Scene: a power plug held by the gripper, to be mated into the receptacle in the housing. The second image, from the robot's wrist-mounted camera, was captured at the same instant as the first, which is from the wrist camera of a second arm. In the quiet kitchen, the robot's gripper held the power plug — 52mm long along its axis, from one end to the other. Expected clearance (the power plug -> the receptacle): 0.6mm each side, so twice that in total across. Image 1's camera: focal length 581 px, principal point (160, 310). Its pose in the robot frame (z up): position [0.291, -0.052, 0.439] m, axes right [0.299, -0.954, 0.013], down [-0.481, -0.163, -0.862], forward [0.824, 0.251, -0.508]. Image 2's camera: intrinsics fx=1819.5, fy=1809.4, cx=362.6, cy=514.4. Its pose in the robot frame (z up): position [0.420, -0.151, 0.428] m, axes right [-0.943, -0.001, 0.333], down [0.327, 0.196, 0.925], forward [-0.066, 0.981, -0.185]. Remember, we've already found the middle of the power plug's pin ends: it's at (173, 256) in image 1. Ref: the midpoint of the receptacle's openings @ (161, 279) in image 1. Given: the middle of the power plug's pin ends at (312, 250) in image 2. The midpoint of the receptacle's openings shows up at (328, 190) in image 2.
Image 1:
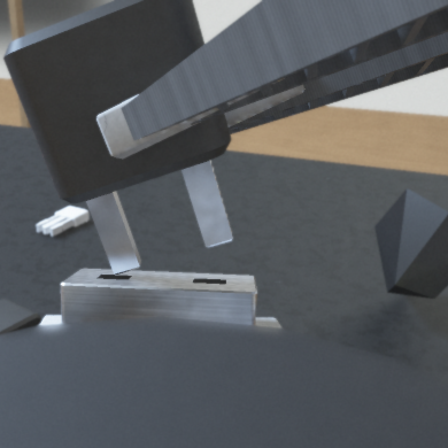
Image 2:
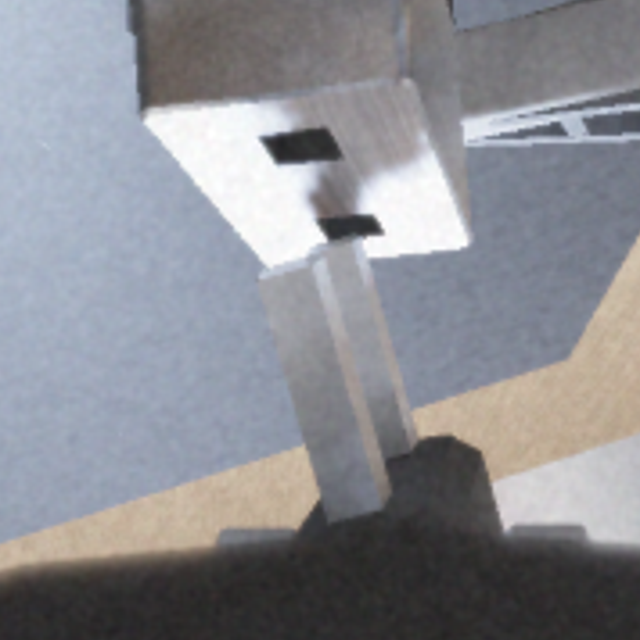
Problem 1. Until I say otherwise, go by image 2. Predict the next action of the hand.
Tilt the power plug's tail end 12° to the left and 17° toward the viewer, pivoting on its leading end. Shift the power plug 1.5 mm to the right and 2.3 mm away from the viewer. Then guide it straight in.
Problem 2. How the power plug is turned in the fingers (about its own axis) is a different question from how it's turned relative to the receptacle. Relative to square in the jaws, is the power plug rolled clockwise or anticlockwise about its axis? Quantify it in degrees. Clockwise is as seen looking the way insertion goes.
anticlockwise, 6°
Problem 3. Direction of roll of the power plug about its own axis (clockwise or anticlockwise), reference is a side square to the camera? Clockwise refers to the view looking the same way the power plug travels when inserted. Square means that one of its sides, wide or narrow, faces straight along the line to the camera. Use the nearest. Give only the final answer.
anticlockwise
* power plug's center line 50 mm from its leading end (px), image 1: (95, 26)
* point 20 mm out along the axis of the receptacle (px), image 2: (346, 443)
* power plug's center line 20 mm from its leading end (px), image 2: (384, 498)
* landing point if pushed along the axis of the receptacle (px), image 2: (307, 183)
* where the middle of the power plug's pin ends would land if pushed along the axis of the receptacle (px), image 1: (172, 278)
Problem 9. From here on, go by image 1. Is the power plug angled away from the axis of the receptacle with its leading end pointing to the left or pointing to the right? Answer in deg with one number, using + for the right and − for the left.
20
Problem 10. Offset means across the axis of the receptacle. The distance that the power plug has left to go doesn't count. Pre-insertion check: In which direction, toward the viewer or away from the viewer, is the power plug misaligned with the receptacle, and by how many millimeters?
Away from the viewer, 0.9 mm
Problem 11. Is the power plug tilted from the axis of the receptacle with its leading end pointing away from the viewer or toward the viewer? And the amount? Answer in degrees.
away, 7°
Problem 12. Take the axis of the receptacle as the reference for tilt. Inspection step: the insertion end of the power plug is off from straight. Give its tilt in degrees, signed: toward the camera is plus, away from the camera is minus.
-7°
